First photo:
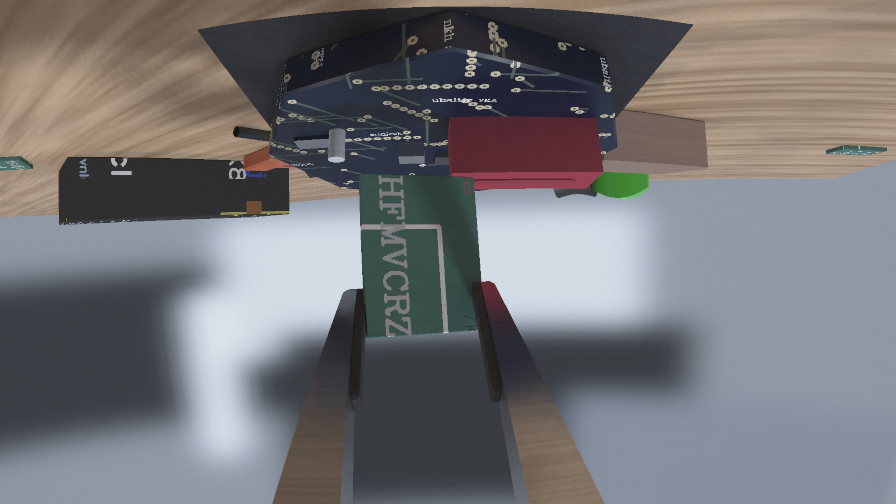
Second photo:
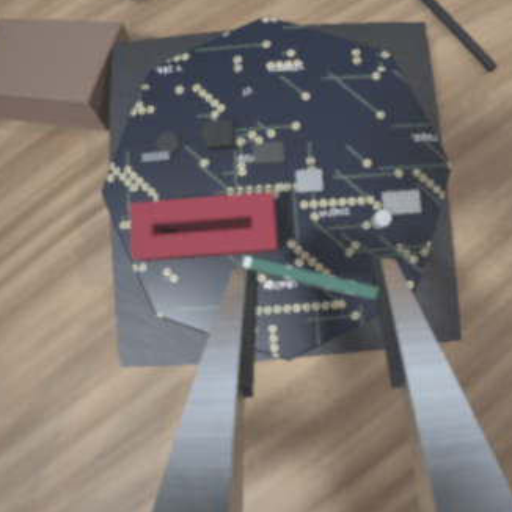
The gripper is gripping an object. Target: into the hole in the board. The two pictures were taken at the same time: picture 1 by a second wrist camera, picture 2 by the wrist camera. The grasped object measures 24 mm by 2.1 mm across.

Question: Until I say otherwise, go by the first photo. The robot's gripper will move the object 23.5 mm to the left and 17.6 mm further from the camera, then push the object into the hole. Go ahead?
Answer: No. That move goes the wrong way. Twist the object 18 degrees anticlockwise, as seen from its rear end. Move the object 23.5 mm to the right and 17.6 mm further from the camera. Then slide it straight in.
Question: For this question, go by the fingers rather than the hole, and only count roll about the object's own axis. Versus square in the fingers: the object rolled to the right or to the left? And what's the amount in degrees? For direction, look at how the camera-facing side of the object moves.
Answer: 17 degrees right
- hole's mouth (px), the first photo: (524, 180)
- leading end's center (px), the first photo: (417, 176)
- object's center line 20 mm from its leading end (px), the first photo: (423, 273)
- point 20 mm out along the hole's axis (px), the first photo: (530, 263)
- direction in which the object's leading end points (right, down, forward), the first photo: [-0.07, -0.99, 0.13]
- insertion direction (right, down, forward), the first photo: [-0.04, -0.99, 0.15]
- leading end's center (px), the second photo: (310, 280)
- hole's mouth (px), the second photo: (200, 225)
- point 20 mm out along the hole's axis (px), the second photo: (182, 215)
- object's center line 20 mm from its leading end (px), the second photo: (309, 278)
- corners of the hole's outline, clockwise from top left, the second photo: (151, 224), (250, 216), (251, 227), (152, 234)
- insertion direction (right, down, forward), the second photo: [-0.09, 0.10, 0.99]
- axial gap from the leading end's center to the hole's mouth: 3.1 mm
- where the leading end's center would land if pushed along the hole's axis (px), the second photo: (310, 280)
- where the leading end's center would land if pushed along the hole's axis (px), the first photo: (417, 161)
